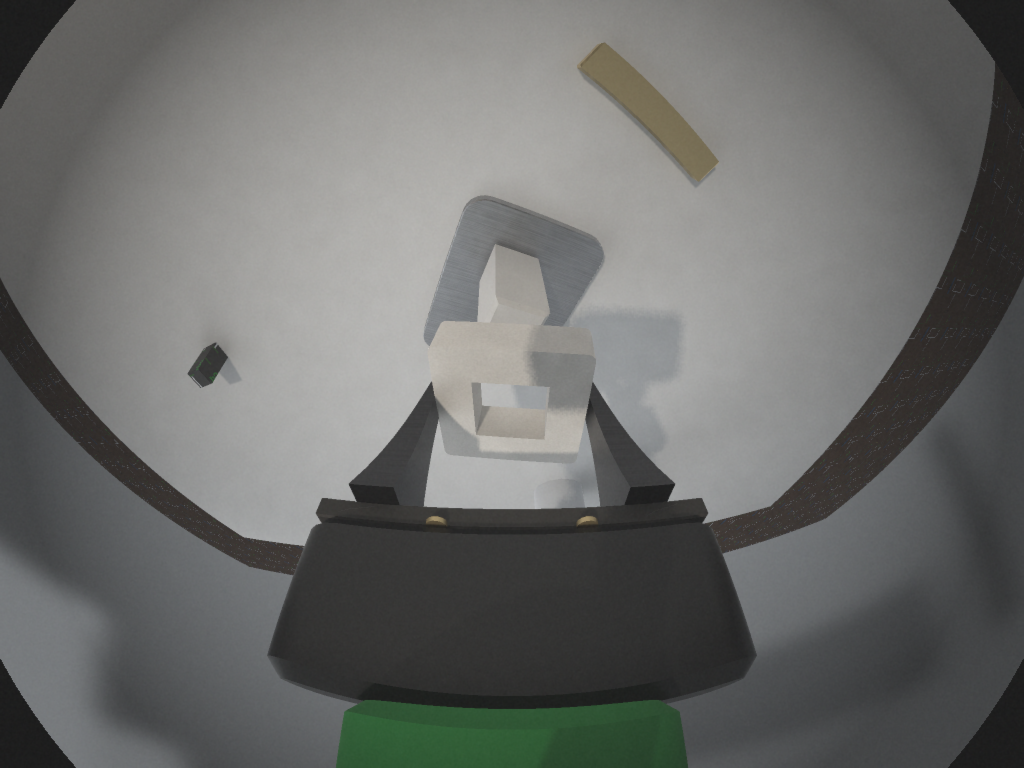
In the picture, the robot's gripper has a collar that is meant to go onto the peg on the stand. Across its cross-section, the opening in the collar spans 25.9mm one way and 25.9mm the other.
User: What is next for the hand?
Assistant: Tilt the collar's rear end 7 degrees right and 8 degrees away from the camera, pivoting on its leading end. Twist it 22 degrees clockwise, as seen from its rear end. Move the collar 1 mm right and 2 mm towards the camera. Then guide it straight on.
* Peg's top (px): [512, 329]
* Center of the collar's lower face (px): [513, 383]
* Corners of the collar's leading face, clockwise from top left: [439, 320], [592, 328], [574, 434], [453, 425]
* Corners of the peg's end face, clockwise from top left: [498, 303], [544, 317], [525, 352], [481, 340]
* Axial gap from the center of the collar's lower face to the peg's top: 31 mm
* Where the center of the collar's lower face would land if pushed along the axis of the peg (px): [510, 333]
